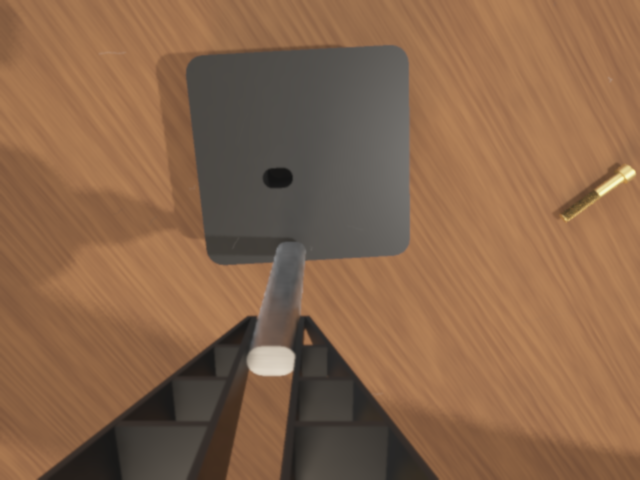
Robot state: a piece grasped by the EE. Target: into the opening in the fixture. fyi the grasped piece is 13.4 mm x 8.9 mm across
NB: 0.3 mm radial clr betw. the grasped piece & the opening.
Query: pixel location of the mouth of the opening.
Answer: (277, 178)
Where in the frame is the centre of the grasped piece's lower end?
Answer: (291, 251)
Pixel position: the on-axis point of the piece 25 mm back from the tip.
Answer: (287, 270)
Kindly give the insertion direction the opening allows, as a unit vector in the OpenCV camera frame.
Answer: [-0.02, -0.25, 0.97]
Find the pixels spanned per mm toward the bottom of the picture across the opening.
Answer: 2.2
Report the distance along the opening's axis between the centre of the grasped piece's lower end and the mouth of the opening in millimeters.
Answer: Can't tell exactly when looking along the axis: roughly 3 to 27 mm. A look from the side would settle it.
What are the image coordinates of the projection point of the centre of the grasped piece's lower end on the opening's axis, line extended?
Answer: (276, 180)
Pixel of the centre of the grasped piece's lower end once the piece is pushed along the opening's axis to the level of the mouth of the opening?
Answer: (291, 247)
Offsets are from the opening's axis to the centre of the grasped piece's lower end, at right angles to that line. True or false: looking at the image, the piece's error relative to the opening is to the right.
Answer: True
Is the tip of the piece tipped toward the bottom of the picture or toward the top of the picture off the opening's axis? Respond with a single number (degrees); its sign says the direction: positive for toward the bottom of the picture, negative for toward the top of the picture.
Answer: -2.3
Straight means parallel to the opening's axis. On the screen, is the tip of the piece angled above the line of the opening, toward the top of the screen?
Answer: Yes
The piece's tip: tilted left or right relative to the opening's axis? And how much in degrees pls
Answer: 1.1° right
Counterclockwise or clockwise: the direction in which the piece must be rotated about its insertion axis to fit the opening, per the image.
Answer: counterclockwise
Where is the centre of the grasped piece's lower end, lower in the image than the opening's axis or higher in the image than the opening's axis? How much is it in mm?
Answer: 33 mm lower
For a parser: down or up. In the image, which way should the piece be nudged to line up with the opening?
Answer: up
